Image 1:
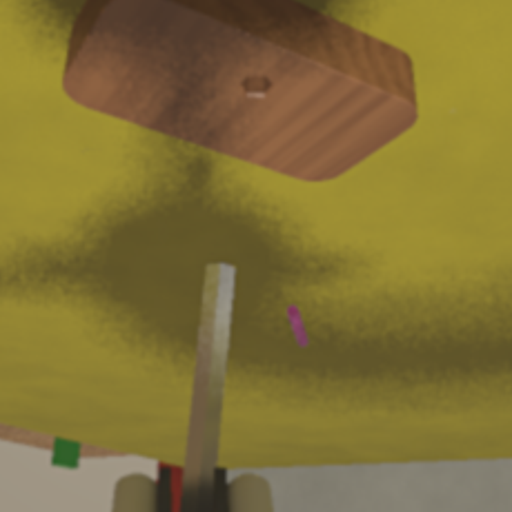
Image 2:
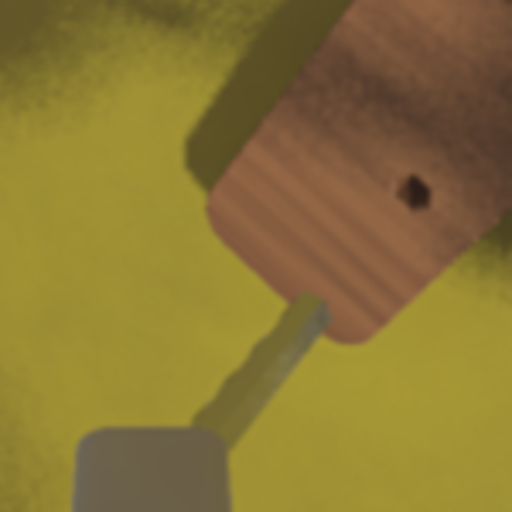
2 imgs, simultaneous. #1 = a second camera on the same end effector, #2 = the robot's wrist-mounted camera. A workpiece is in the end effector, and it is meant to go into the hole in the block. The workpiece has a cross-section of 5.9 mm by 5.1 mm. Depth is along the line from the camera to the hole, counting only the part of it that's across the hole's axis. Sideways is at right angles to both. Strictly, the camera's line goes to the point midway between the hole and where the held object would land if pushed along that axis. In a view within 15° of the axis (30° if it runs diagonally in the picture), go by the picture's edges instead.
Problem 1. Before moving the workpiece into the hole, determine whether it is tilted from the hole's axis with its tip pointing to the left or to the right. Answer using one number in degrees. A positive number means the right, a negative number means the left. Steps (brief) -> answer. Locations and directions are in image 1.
Tip at [220, 268]
30 mm back along its center line: [203, 433]
If it were straight, that would be at [213, 435]
The difference has a component of 9.9 px to the left
At about 6.12 px/mm, that's 9.9 / 6.12 = 1.6 mm
Its back end leans asin(1.6 / 30) = 3° that way, so its tip points to the right
Answer: 3
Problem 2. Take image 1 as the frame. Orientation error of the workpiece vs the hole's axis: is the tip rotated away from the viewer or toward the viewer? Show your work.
If it were straight, the workpiece would be seen about 67° from end-on
It's seen about 65° from end-on
Its back end leans 67 - 65 = 2° toward the viewer, so its tip points away from the viewer
Answer: Away
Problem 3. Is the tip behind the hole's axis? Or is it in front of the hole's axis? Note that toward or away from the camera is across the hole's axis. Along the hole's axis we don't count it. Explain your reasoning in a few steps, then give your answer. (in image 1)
Image 1: tip at [220, 268], hole at [256, 86]
Image 2: tip at [312, 309], hole at [410, 193]
Let g be the gap along the axis, d the offset away from image 1's camera, and s the offset to the right in image 1
s ≈ -6.1 mm
In image 1 it looks 32.6 mm out along the axis: 0.79 g + 0.62 d + 0.02 s = 32.6
In image 2 it looks -0.1 mm across the axis (right is positive): -0.89 d + 0.46 s = -0.1
Solving: g = 43.8 mm, d = -3.0 mm
Answer: In front
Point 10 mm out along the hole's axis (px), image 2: [387, 221]
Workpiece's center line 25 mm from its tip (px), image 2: [223, 419]
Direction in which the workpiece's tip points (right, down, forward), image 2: [0.52, -0.33, 0.79]
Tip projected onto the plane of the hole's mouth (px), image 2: [432, 166]
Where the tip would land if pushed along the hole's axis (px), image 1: [227, 77]
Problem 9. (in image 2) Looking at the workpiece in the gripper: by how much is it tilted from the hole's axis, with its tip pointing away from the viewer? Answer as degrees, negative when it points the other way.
4
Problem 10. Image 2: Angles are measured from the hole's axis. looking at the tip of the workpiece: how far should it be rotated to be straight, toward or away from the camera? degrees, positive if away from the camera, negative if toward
-4°
